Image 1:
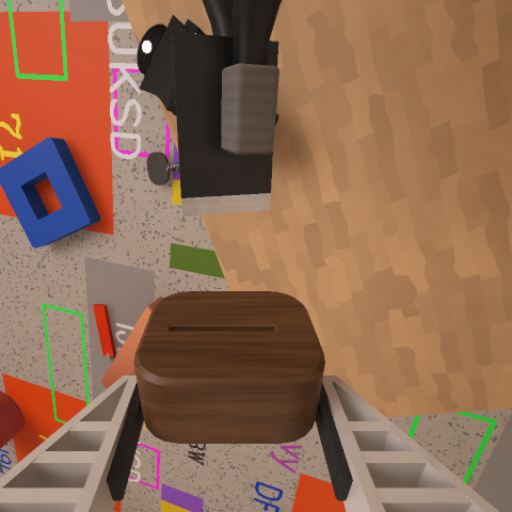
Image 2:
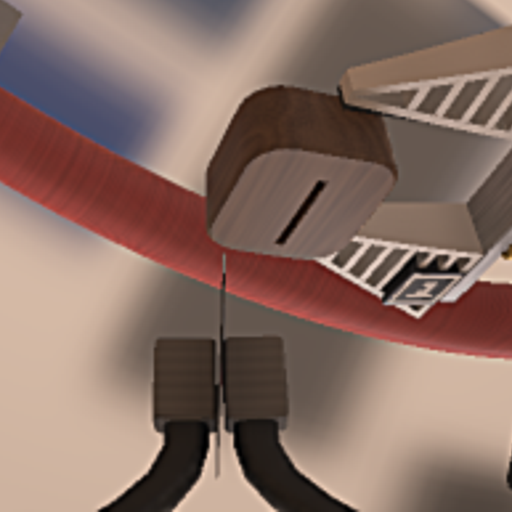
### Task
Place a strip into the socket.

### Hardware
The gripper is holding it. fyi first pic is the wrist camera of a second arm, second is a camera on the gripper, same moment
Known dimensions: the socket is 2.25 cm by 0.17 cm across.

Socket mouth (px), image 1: (222, 327)
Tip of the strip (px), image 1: (227, 213)
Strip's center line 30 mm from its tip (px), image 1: (227, 59)
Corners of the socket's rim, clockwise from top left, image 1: (170, 325), (274, 325), (275, 330), (169, 330)
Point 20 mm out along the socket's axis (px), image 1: (221, 239)
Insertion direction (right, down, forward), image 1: [0.00, 0.89, 0.45]
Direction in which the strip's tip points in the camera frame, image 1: [0.00, 0.91, 0.41]
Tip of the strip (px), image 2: (224, 286)
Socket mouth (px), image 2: (299, 214)
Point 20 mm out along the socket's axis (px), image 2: (309, 298)
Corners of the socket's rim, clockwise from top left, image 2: (318, 181), (326, 182), (282, 244), (275, 243)
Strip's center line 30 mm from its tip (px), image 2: (217, 440)
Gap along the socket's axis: 20.3 mm
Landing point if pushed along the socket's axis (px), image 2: (222, 198)
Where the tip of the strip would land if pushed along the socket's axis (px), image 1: (228, 289)
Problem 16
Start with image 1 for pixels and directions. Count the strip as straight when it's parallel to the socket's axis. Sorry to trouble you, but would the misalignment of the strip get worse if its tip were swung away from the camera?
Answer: No
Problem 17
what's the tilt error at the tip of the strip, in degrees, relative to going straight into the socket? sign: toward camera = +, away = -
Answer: +3°
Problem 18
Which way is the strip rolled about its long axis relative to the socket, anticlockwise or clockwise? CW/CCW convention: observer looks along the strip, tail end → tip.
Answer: Anticlockwise
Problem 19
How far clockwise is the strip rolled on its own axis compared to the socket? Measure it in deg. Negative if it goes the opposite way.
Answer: -19
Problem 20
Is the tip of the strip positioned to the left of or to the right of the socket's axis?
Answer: Right
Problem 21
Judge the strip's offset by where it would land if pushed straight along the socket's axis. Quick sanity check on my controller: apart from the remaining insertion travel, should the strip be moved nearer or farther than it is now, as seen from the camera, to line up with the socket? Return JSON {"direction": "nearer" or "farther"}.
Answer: {"direction": "nearer"}
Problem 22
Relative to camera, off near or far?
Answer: Far
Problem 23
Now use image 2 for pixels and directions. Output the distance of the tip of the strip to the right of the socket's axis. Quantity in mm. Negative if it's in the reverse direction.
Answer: -15.0
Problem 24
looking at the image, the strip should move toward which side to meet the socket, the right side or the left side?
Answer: the right side
